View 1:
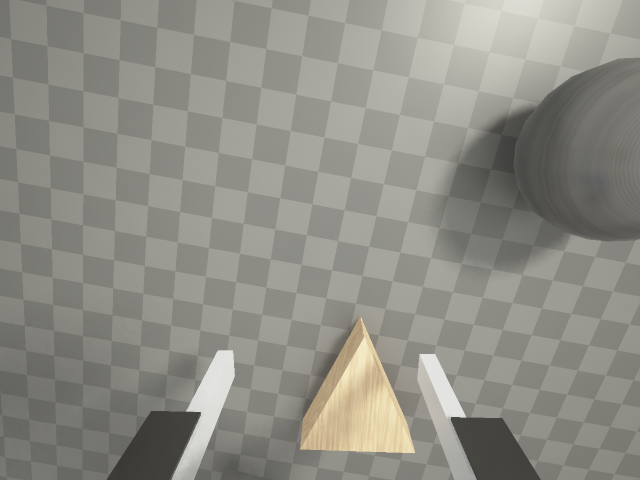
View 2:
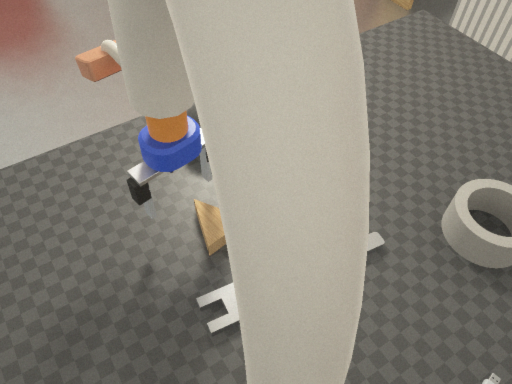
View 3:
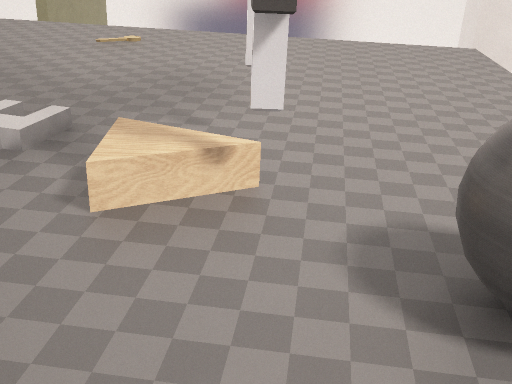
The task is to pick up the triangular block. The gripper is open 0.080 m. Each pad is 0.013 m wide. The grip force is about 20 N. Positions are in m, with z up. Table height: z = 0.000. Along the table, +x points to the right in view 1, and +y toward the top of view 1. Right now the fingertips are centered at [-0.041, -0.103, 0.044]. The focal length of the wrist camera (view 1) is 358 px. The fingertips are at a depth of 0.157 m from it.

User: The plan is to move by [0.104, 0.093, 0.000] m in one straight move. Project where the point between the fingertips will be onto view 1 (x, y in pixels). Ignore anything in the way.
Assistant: [615, 143]

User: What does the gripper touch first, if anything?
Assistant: The ball

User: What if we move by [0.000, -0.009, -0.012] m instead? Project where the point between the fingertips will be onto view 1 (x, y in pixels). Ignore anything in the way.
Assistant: [325, 363]

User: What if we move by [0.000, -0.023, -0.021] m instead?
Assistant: [325, 377]

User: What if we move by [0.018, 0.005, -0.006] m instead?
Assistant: [364, 346]

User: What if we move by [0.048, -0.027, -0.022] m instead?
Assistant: [418, 385]

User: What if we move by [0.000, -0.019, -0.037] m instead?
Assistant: [326, 351]

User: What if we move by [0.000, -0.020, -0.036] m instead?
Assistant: [325, 354]
